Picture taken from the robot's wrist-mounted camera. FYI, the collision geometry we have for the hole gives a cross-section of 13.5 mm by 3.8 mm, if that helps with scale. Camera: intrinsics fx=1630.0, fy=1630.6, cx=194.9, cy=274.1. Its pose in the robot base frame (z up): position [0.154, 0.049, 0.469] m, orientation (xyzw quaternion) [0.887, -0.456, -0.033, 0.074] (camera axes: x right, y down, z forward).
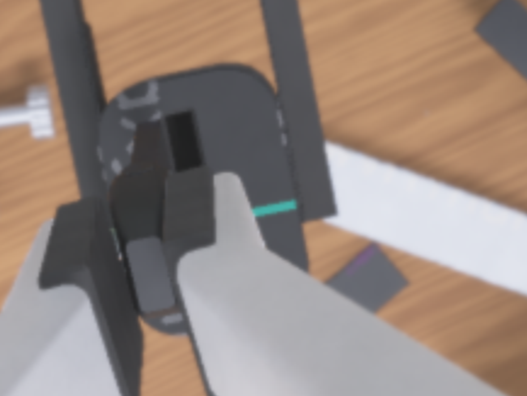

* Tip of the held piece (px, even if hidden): (158, 166)
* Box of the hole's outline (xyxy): [164, 110, 210, 211]
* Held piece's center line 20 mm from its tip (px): (155, 212)
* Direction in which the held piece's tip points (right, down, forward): [0.00, -0.34, 0.94]
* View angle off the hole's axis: 6°
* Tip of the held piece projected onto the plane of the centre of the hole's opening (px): (163, 160)

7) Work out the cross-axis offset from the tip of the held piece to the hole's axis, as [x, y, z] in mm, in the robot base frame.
[1.8, -2.8, 0.2]

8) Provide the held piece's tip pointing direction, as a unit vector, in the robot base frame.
[0.16, 0.10, -0.98]

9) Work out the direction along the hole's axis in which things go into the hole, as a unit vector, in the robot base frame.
[0.03, -0.04, -1.00]

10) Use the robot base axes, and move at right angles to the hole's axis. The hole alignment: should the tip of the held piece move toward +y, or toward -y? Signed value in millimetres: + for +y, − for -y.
-3

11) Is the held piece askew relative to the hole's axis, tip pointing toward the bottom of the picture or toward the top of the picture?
Up

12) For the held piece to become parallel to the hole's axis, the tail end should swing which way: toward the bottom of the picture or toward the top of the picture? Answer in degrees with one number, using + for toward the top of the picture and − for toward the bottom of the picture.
11

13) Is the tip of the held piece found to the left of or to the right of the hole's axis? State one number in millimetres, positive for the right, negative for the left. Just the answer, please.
-3

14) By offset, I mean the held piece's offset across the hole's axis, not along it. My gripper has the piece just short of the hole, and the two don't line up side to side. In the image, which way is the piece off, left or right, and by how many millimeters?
Left, 3 mm

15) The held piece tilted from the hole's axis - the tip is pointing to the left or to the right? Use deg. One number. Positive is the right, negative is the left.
-2
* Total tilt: 11°
